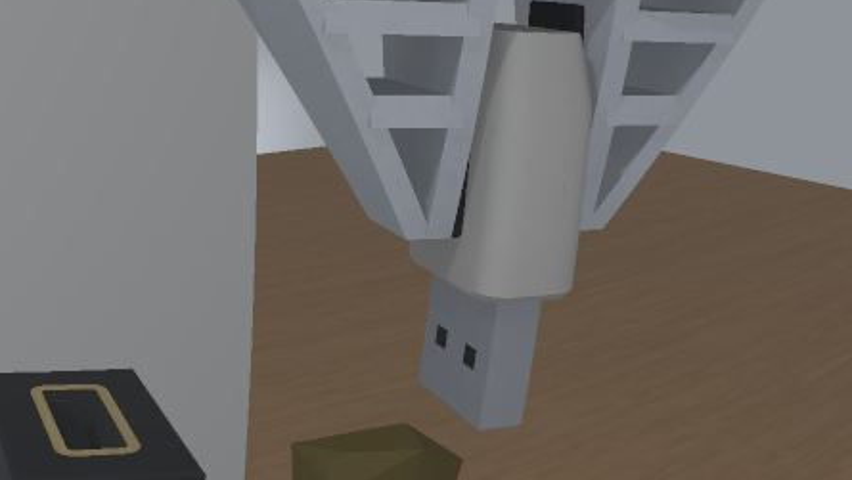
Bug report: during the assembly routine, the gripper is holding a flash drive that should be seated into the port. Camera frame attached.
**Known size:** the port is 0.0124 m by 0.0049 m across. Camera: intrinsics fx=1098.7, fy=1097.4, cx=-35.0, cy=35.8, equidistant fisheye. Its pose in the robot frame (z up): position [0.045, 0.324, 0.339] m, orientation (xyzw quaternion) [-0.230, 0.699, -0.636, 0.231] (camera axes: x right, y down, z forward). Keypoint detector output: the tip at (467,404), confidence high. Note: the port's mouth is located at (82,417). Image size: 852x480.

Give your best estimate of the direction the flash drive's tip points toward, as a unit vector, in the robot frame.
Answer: [0.04, 0.04, -1.00]
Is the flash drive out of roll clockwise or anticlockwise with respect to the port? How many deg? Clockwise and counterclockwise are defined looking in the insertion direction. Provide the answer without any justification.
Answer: Clockwise, 2°
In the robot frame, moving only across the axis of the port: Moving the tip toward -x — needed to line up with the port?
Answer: No
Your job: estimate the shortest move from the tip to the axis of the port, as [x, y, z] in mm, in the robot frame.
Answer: [27.7, 20.8, 2.0]
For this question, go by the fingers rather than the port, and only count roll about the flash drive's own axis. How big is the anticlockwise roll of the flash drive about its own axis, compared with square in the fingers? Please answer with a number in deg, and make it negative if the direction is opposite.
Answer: 0
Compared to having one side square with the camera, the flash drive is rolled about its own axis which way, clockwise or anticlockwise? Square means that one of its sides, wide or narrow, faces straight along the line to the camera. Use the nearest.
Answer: Anticlockwise
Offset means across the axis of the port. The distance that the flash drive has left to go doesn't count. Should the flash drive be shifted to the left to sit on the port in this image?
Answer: Yes
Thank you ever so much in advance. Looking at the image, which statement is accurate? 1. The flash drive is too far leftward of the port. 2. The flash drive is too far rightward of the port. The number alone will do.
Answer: 2
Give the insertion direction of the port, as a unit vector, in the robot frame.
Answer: [0.04, 0.04, -1.00]
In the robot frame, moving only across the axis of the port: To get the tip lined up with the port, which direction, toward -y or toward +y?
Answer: +y
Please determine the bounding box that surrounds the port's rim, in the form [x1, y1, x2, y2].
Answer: [40, 388, 129, 451]
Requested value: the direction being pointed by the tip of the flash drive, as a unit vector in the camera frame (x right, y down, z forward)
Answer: [-0.03, 1.00, 0.08]
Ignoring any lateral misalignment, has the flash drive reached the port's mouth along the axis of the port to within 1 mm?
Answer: Yes
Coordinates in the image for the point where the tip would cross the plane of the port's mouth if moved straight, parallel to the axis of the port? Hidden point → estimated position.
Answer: (467,405)
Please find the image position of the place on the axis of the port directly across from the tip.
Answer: (82,416)
